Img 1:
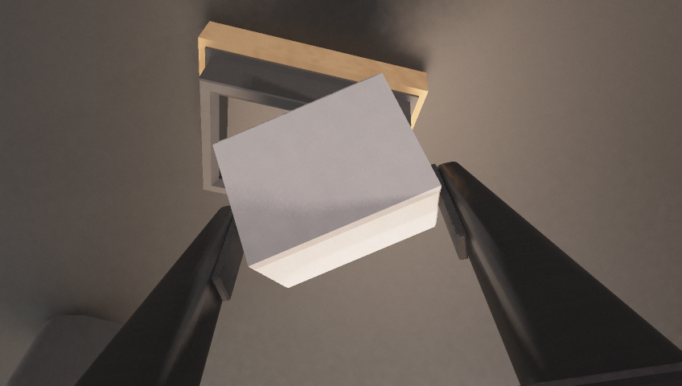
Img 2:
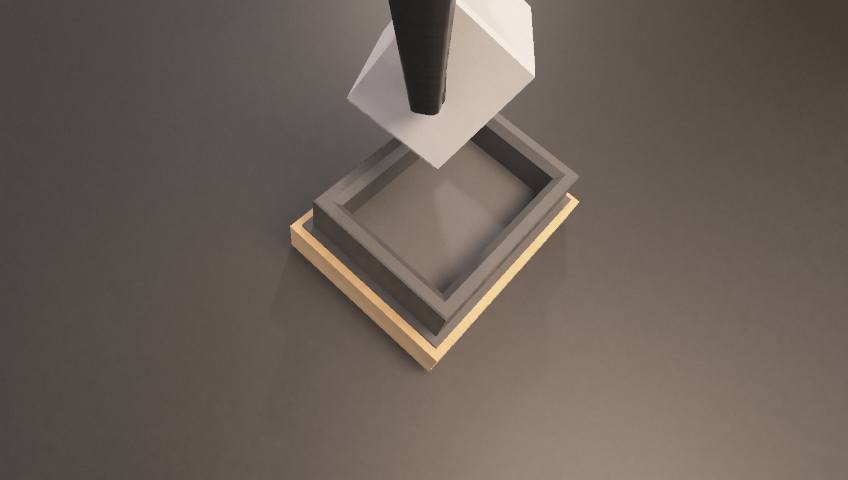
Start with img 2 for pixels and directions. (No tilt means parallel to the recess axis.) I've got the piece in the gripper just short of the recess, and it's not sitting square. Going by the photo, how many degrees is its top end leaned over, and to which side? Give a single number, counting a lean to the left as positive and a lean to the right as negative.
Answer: -25°

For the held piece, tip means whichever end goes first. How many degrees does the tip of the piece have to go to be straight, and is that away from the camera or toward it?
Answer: 21°, away from the camera

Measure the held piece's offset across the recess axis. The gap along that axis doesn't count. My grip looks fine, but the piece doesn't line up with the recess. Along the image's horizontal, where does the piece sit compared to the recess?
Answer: To the left of it.

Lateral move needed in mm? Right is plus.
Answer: 18.5 mm

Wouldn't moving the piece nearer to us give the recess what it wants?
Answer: Yes

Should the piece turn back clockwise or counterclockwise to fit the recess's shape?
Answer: clockwise

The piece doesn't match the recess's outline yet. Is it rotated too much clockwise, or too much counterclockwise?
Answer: It's rotated too much counterclockwise.
